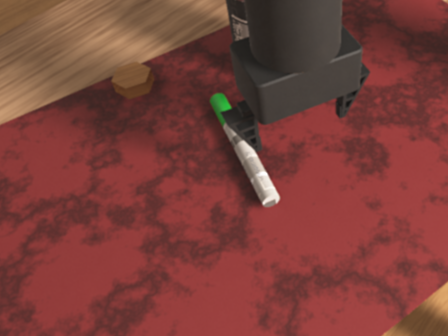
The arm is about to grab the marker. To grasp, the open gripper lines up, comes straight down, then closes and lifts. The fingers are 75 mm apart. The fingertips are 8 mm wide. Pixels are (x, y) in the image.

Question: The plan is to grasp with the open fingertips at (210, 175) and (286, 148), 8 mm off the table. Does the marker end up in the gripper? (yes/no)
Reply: yes
